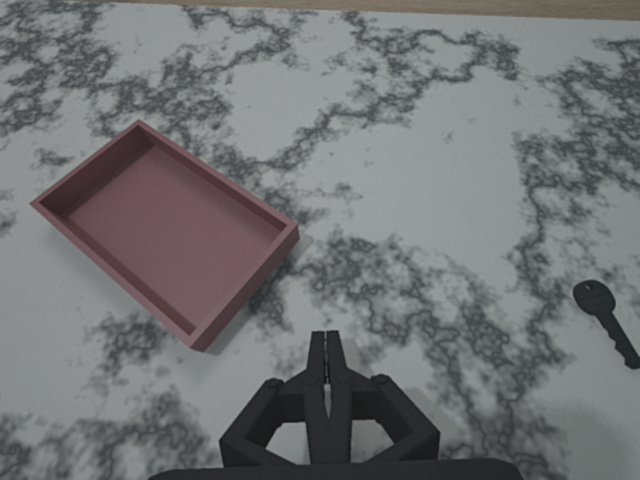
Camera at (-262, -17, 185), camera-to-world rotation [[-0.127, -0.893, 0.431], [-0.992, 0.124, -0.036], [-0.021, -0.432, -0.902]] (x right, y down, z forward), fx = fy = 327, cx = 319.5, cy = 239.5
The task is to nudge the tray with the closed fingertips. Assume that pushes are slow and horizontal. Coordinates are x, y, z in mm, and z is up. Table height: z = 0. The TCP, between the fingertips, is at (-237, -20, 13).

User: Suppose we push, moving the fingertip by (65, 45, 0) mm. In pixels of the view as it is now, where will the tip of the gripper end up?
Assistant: (235, 239)

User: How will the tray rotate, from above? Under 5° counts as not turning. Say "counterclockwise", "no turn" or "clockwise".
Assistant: counterclockwise

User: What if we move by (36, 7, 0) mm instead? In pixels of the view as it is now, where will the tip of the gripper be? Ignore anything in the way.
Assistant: (305, 278)

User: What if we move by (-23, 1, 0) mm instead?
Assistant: (330, 393)

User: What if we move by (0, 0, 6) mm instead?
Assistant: (325, 340)
